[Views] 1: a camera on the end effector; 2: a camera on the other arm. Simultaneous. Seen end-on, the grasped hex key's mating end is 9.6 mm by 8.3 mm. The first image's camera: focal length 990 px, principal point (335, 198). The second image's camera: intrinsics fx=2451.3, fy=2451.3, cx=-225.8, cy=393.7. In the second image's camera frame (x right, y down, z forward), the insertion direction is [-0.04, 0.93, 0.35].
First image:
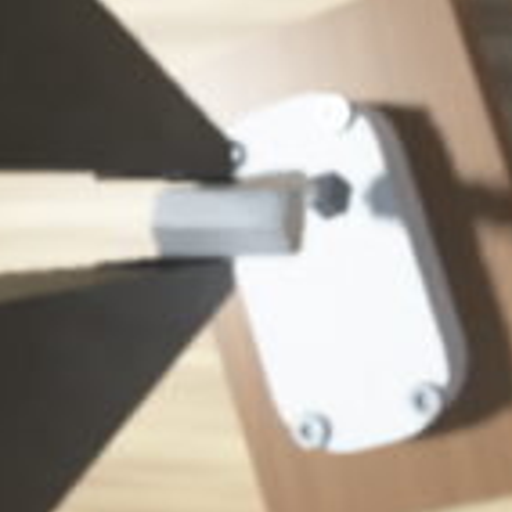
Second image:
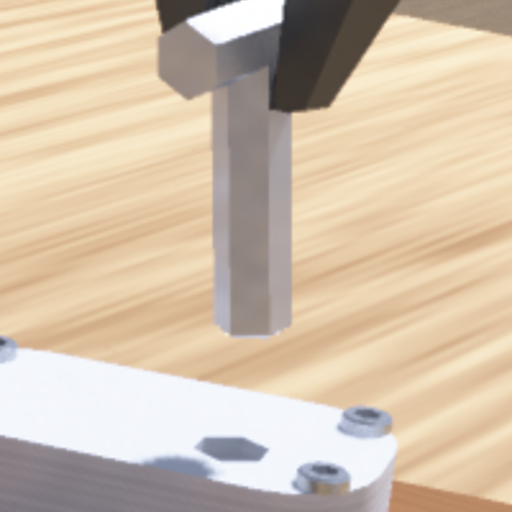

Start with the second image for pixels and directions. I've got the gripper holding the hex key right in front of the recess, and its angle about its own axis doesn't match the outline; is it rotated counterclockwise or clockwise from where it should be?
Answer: It's rotated 19° clockwise from where it should be.
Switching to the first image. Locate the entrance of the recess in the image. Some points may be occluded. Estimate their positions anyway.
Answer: (329, 195)
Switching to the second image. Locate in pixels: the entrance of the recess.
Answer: (231, 448)
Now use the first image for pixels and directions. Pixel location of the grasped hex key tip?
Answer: (291, 191)
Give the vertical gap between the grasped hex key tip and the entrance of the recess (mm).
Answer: 16.6 mm
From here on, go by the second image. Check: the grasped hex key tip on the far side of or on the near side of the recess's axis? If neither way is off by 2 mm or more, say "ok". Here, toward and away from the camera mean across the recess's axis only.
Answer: ok
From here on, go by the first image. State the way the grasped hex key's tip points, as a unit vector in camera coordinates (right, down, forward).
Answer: [0.27, -0.11, 0.96]
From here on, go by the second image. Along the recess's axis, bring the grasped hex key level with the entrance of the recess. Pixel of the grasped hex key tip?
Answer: (238, 450)
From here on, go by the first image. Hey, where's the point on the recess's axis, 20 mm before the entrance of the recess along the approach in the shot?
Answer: (285, 197)
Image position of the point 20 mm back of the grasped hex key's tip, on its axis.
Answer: (248, 205)
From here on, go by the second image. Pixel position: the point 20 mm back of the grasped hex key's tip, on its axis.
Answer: (251, 176)
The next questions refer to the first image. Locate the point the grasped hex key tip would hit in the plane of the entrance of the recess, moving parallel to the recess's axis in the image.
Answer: (327, 190)
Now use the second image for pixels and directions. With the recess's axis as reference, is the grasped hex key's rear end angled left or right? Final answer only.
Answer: left
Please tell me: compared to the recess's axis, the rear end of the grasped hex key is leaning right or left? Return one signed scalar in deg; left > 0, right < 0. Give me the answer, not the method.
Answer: 6
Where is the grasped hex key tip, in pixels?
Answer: (252, 328)
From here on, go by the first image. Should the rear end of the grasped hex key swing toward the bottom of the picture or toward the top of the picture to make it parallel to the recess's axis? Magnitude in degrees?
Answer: up, 5°
